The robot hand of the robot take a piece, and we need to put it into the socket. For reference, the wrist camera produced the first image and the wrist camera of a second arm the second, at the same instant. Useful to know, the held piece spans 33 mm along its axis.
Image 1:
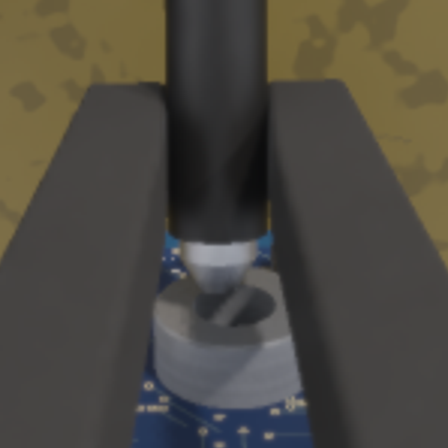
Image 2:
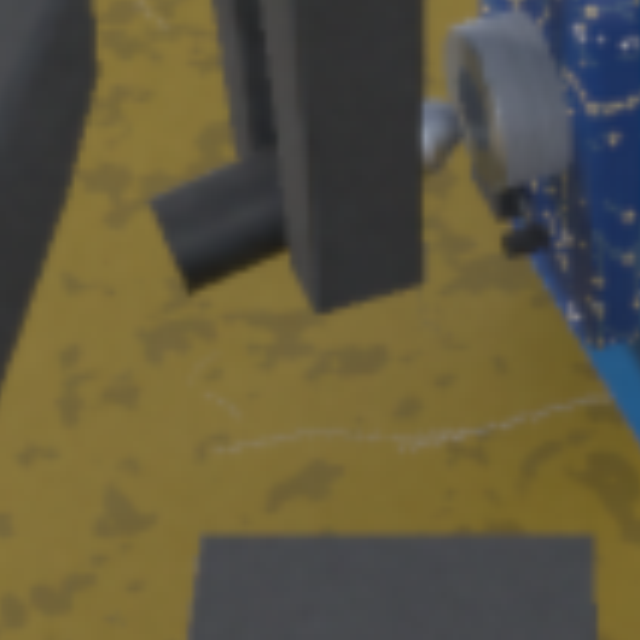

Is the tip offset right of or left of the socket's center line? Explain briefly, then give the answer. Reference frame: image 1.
Tip at (218, 288), socket at (234, 304)
Gap along the axis ≈ 2.5 mm
Pushed straight in, it lands at (218, 308)
Its miss has a component of 15.8 px left
Scale that way ≈ 8.98 px/mm
Offset = 15.8 / 8.98 = 1.8 mm
Answer: left

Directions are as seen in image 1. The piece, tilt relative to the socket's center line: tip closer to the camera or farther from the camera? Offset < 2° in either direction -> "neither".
closer
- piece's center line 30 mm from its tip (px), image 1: (216, 17)
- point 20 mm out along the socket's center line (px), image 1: (232, 139)
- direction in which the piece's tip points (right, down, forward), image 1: [0.02, 0.99, 0.17]
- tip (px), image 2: (456, 118)
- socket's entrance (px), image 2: (472, 109)
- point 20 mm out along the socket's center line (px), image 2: (295, 158)
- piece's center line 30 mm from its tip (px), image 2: (197, 234)
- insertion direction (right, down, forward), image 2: [0.95, -0.24, 0.22]
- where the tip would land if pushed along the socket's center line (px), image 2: (478, 112)
